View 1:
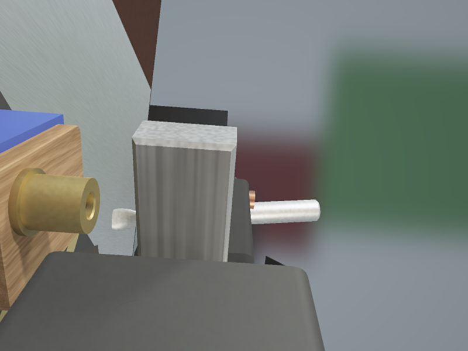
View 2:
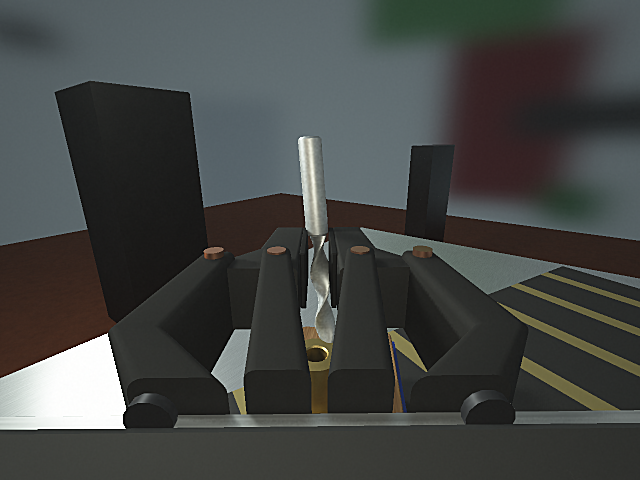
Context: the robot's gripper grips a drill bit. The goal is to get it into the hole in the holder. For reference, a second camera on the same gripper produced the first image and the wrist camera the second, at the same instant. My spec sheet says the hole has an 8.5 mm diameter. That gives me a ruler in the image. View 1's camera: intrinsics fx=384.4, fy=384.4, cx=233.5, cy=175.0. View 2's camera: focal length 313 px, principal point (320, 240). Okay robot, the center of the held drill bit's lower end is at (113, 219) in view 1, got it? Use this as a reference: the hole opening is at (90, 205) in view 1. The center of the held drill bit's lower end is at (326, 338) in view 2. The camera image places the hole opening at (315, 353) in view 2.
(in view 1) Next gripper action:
Swing the drill bit's rear end 7° toward the bottom of the picture and 2° to the near side, pivoting on its leading end. Shift the drill bit 0.42 cm toward the top of the picture and 0.06 cm to the near side. Then guide it straight in.
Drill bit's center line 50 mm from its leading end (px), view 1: (260, 212)
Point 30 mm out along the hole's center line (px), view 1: (180, 211)
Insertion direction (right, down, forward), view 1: [-1.00, -0.07, -0.02]
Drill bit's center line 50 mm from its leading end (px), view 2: (314, 201)
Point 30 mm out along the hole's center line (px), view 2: (314, 280)
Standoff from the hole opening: 0.77 cm
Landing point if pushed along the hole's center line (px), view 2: (326, 356)
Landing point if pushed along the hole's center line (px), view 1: (90, 218)
